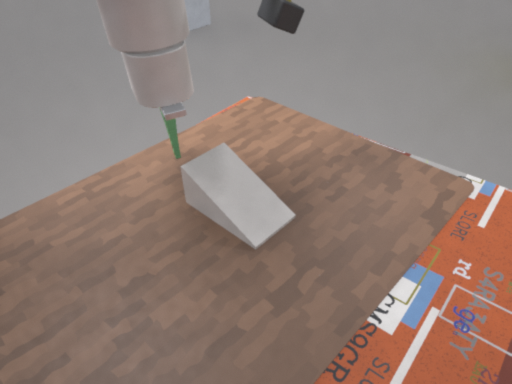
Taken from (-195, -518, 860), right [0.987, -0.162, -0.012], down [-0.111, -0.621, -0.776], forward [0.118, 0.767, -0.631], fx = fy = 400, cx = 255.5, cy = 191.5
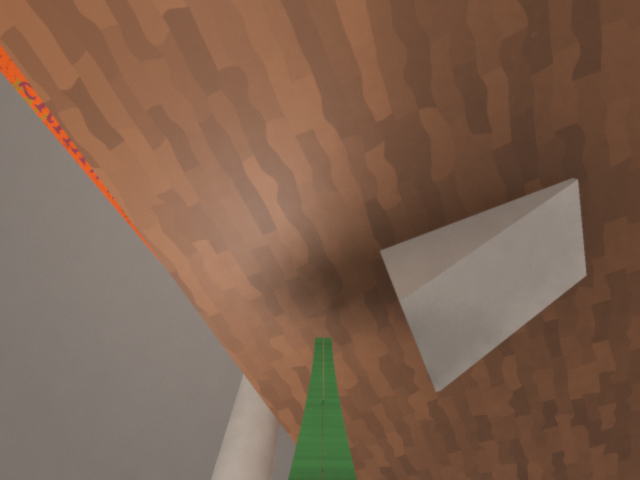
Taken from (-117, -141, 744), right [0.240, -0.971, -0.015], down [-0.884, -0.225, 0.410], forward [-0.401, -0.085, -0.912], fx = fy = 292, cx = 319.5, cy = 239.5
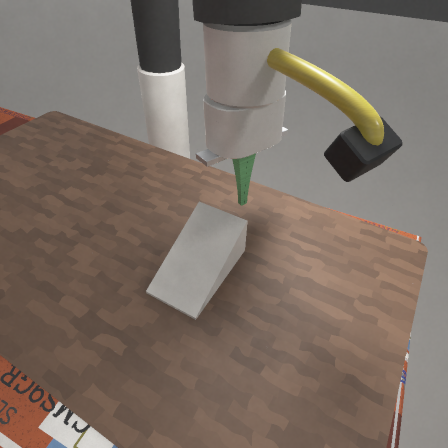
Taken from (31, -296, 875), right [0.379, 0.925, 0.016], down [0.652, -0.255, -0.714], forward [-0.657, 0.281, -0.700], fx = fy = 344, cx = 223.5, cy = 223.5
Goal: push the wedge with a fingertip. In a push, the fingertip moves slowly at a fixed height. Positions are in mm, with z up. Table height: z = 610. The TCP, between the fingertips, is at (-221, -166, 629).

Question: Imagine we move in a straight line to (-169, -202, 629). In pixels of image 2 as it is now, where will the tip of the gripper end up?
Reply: (430, 269)

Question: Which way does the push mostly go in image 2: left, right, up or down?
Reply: right

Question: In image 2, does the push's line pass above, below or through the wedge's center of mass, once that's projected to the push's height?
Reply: Above it

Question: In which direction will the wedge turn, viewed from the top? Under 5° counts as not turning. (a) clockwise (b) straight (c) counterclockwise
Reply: a
